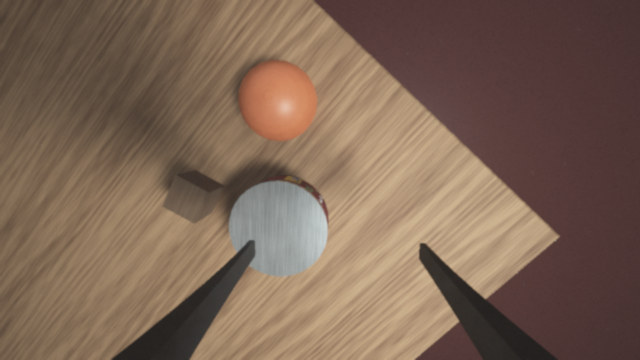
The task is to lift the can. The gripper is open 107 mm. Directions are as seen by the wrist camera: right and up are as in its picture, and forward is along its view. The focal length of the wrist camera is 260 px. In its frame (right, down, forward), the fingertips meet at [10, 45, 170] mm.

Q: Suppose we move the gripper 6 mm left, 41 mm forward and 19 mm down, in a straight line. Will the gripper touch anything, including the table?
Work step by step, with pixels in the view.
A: Path of the gripper's tip: [335, 248] to [325, 259]
Height above the table: 83 mm to 46 mm
Nothing is in the way.
Answer: No
